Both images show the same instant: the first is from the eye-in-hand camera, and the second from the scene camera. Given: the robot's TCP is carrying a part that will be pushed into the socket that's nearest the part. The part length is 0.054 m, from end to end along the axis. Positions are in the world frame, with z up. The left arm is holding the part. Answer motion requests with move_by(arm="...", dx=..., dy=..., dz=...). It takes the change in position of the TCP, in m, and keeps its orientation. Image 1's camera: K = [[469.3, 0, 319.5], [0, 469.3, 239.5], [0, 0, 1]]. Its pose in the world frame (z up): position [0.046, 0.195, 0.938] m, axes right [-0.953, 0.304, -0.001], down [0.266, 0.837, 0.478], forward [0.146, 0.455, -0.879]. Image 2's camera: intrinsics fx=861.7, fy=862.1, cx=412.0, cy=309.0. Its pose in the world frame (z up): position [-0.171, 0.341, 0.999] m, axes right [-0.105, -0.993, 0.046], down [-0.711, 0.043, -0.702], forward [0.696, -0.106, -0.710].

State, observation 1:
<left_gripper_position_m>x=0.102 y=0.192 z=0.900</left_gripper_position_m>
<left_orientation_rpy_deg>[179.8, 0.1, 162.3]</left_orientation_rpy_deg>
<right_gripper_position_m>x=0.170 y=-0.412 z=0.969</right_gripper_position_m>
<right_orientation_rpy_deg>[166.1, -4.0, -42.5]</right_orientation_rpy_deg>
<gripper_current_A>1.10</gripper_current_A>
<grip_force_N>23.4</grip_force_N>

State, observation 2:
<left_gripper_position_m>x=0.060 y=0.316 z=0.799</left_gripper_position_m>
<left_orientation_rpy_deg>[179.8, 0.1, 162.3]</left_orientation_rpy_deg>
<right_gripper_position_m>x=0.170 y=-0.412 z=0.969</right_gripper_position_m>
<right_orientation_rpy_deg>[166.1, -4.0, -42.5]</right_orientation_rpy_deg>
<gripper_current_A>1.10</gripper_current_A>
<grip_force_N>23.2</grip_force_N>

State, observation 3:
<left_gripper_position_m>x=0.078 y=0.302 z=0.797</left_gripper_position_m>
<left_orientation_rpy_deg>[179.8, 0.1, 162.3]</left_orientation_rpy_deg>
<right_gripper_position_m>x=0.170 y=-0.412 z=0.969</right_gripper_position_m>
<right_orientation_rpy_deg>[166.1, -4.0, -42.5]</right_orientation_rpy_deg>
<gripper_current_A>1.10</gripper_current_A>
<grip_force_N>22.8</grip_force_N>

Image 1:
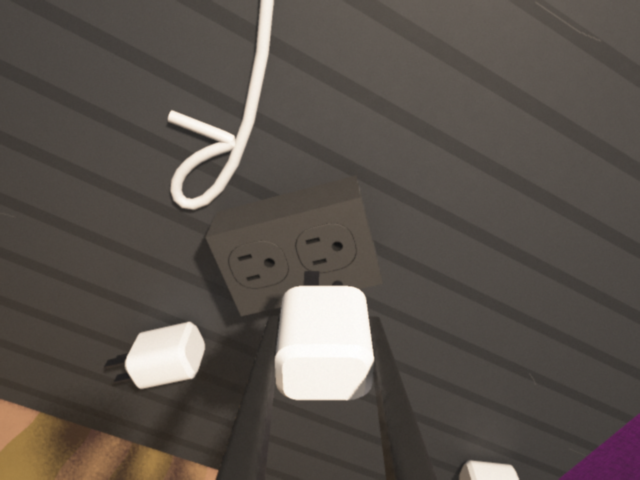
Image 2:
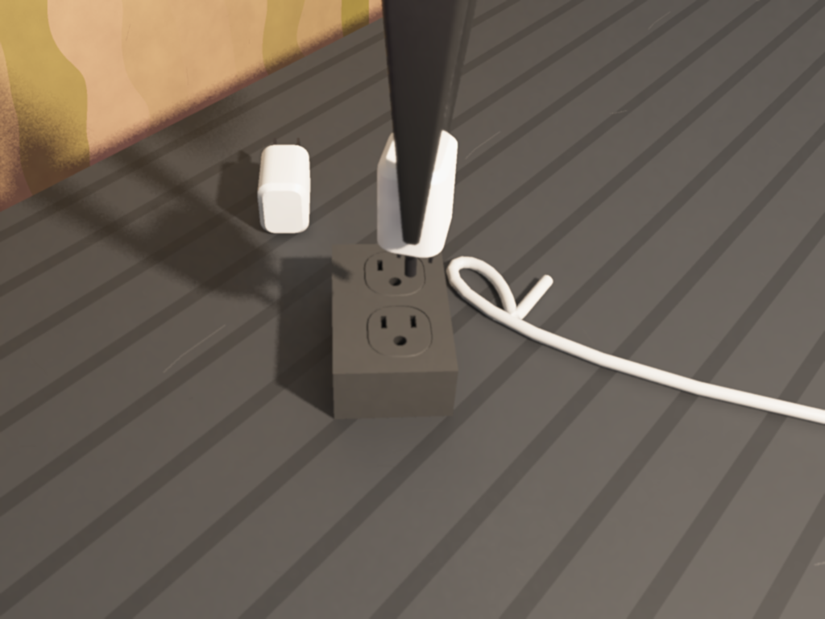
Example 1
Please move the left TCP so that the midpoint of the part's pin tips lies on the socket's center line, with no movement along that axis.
move_by(arm="left", dx=0.000, dy=0.004, dz=0.000)
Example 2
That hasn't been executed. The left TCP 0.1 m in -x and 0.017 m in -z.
move_by(arm="left", dx=-0.100, dy=0.000, dz=-0.017)
